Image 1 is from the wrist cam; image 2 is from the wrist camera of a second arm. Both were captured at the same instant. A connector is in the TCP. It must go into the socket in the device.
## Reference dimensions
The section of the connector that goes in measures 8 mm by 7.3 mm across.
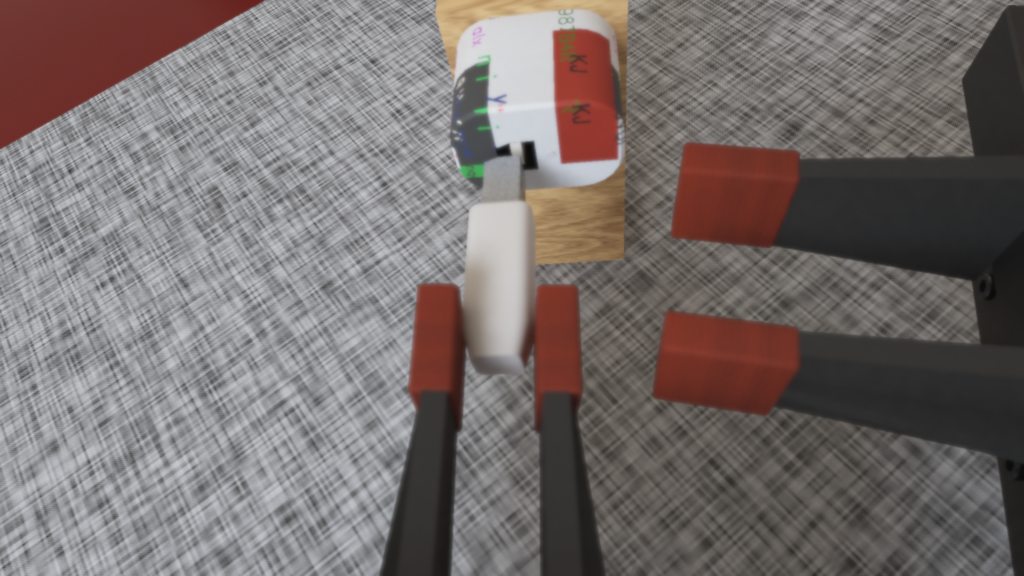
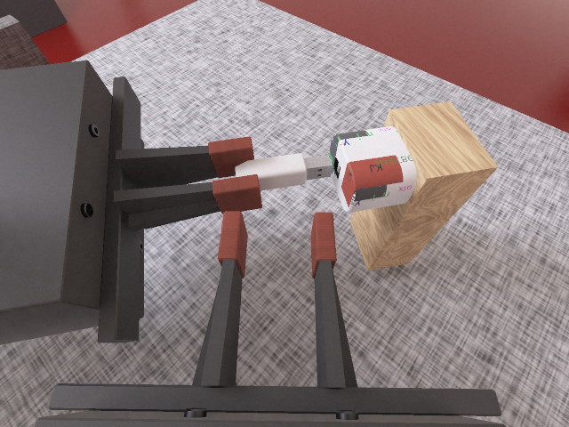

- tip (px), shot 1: [505, 169]
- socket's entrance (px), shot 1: [517, 156]
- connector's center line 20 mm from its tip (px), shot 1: [501, 252]
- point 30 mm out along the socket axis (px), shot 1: [515, 285]
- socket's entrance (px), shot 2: [336, 167]
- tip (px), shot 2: [329, 164]
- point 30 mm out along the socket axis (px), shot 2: [271, 177]
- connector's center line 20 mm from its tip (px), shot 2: [286, 171]
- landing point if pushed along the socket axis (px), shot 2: [335, 164]
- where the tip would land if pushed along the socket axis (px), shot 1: [505, 159]
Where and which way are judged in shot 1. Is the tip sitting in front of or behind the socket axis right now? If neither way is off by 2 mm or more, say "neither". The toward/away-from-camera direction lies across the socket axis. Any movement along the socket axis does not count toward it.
neither
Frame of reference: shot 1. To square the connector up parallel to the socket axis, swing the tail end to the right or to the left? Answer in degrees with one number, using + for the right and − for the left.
0
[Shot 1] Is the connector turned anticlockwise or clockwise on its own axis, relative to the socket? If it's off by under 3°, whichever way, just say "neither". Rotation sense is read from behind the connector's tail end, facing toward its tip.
neither
